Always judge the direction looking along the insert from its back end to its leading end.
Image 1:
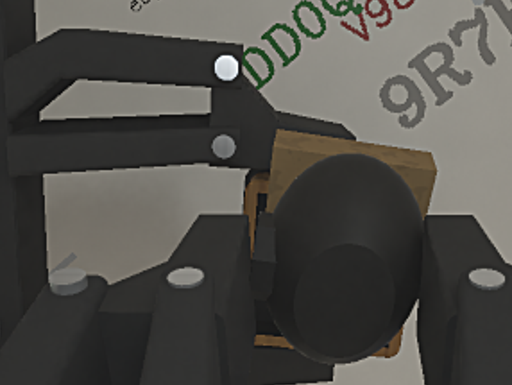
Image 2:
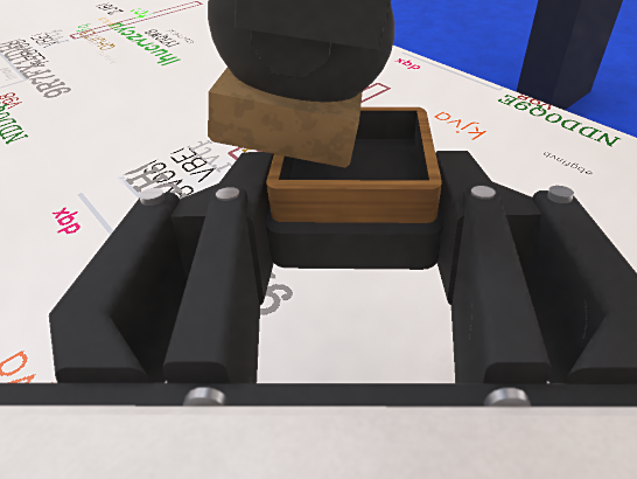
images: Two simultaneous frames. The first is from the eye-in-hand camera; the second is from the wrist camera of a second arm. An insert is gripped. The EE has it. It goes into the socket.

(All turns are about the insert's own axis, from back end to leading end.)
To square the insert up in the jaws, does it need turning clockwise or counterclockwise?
Counterclockwise
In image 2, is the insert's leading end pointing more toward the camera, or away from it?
Away
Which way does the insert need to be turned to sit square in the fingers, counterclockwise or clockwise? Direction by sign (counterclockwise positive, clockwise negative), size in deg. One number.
9
